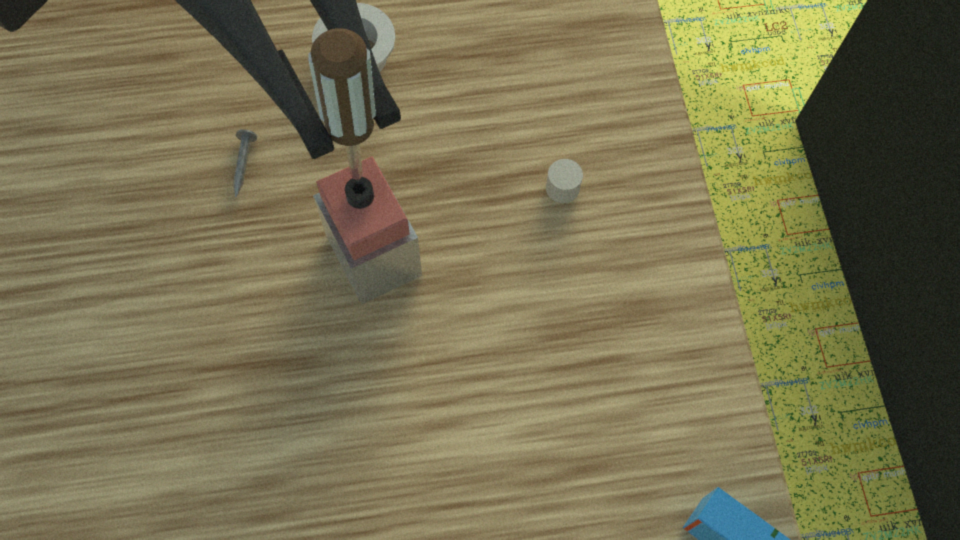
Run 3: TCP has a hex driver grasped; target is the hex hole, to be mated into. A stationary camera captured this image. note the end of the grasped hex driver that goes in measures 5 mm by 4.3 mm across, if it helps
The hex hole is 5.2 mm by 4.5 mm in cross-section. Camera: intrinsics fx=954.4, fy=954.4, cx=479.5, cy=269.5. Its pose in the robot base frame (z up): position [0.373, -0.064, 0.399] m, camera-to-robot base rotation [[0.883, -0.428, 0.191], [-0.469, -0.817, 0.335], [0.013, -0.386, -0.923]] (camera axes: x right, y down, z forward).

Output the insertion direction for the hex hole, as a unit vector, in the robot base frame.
[0.00, 0.00, -1.00]

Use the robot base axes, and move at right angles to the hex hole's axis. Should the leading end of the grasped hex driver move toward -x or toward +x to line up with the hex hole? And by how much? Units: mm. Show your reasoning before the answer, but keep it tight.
Move to the right ≈ -0.5 mm, along [0.97, -0.24, 0.00]
Move away from the viewer ≈ 0.3 mm, along [0.24, 0.97, 0.00]
x: -0.5 × 0.97 + 0.3 × 0.24 = -0.4 mm
Final answer: -x, 0.4 mm

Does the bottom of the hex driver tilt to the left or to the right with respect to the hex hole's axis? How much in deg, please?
left, 2°

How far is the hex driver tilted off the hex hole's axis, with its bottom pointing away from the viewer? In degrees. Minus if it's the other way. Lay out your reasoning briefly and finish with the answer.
Bottom at (356, 174)
50 mm back along its center line: (347, 108)
If it were straight, that would be at (340, 103)
The difference has a component of 6.1 px toward the viewer
At about 2.55 px/mm, that's 6.1 / 2.55 = 2.4 mm
Its upper end leans asin(2.4 / 50) = 3° that way, so its bottom points away from the viewer
Final answer: +3

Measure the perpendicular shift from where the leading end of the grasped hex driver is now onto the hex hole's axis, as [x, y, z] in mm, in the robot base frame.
[-0.4, 0.4, 0.0]

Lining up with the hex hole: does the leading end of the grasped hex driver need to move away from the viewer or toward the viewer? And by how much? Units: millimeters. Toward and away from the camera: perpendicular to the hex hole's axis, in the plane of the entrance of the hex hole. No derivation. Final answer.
away, 0.3 mm
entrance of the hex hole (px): (358, 188)
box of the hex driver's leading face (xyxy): [350, 169, 362, 179]
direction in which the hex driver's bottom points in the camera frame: [-0.06, 0.35, 0.94]
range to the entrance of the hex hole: 38.1 cm

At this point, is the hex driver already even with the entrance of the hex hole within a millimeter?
no
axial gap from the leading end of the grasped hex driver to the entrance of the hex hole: 11.8 mm
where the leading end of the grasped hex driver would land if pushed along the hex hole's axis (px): (359, 188)
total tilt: 3°
